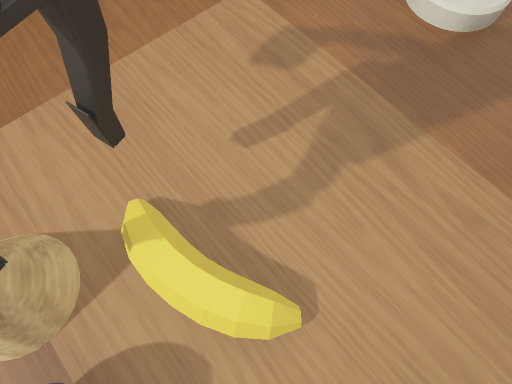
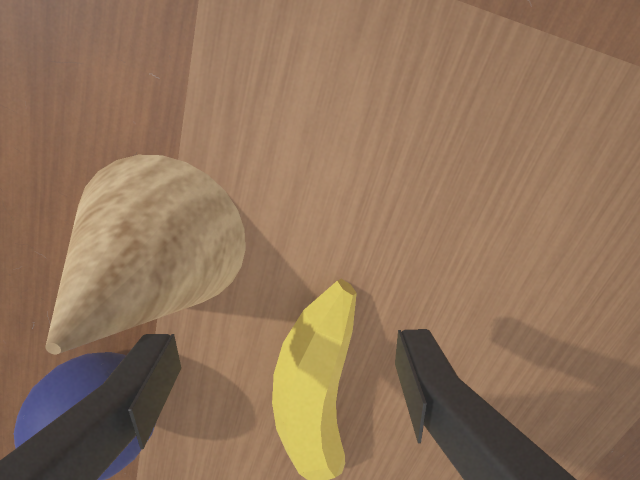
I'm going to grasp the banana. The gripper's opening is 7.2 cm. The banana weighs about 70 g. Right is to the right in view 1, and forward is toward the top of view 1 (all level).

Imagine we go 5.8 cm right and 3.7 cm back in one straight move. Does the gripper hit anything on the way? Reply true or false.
false
